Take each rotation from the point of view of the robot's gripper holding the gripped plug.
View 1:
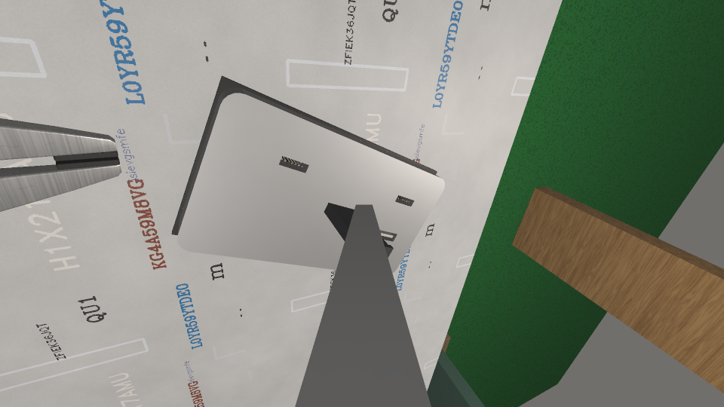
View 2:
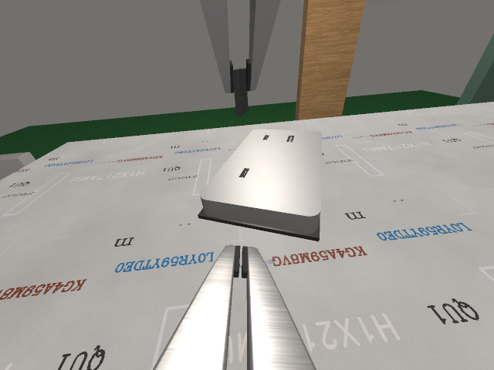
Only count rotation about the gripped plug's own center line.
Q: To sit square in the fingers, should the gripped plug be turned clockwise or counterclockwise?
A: Counterclockwise

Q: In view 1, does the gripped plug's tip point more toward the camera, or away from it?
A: Away

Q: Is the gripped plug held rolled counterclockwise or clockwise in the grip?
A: Clockwise
